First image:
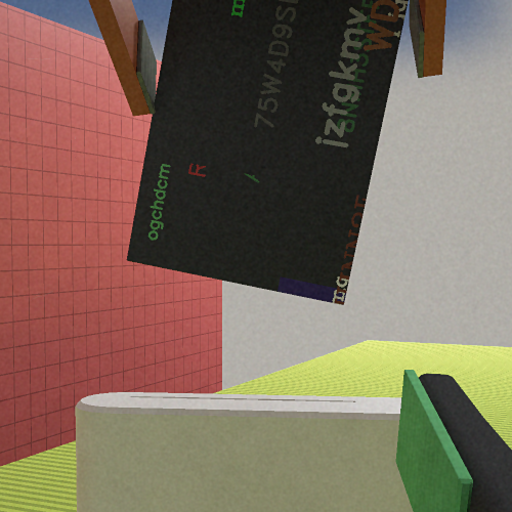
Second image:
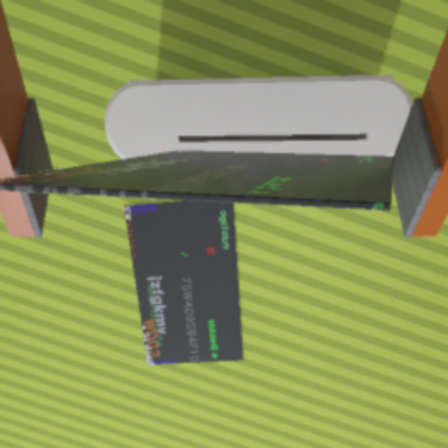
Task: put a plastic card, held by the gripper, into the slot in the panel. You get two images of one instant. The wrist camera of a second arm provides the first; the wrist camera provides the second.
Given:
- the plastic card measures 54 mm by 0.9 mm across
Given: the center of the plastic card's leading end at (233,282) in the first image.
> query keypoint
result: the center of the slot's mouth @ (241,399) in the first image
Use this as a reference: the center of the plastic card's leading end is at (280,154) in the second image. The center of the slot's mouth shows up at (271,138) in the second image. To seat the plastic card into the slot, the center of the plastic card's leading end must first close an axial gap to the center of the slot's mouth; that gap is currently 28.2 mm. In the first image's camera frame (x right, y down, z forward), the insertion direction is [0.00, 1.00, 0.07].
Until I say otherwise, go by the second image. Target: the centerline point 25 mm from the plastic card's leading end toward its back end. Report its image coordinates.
(260,161)
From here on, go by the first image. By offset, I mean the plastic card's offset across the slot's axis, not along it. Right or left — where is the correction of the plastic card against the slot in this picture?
Right
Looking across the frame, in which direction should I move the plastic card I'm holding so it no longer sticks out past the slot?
To the right.
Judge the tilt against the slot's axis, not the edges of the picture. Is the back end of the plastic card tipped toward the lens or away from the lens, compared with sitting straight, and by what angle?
Toward the lens, 4°
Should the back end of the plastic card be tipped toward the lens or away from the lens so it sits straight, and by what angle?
Away from the lens, 4°
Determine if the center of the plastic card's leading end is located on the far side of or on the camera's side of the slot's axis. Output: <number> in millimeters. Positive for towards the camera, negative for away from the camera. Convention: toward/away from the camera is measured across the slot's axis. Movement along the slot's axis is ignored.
-2.0
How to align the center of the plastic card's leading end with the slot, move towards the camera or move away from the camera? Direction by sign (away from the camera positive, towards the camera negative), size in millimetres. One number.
-2.0
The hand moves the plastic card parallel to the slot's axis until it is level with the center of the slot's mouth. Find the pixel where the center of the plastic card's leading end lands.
(233,397)
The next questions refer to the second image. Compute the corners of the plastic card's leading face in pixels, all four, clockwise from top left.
(183,150), (386,155), (386,159), (183,153)
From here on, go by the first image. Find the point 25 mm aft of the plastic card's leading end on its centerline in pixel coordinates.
(253,180)
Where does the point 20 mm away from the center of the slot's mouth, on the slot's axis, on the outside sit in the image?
(241,316)
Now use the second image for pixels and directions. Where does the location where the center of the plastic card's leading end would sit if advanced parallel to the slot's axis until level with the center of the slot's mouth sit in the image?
(278,144)
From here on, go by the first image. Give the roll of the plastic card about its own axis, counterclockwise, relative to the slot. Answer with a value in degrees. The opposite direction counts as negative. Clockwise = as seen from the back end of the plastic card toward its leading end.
-1
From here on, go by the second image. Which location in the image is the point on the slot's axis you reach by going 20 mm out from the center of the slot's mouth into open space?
(272,144)
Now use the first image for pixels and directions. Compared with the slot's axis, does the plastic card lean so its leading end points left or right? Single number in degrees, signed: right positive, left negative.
-11
